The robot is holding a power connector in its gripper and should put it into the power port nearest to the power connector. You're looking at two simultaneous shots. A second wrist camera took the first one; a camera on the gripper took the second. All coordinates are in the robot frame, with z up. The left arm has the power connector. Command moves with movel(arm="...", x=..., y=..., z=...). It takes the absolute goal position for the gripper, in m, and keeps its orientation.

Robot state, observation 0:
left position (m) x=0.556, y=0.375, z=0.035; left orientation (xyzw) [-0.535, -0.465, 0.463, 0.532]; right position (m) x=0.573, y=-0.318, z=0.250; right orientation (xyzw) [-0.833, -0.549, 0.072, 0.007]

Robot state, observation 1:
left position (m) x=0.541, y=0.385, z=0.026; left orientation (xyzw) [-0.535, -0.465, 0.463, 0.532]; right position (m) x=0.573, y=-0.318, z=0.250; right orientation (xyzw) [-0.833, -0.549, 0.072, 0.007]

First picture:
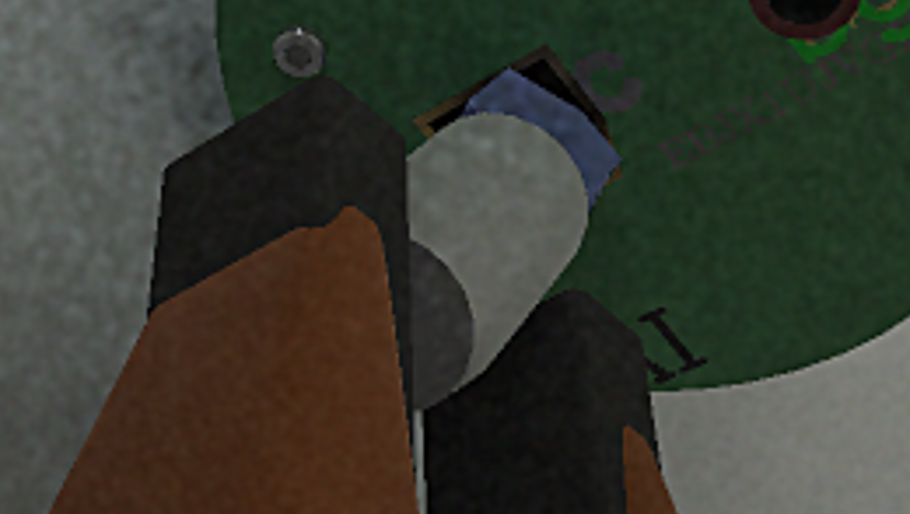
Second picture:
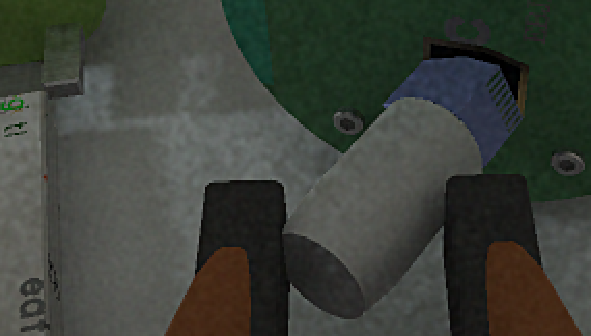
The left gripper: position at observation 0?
x=0.556, y=0.375, z=0.035
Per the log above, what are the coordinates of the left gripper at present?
x=0.541, y=0.385, z=0.026
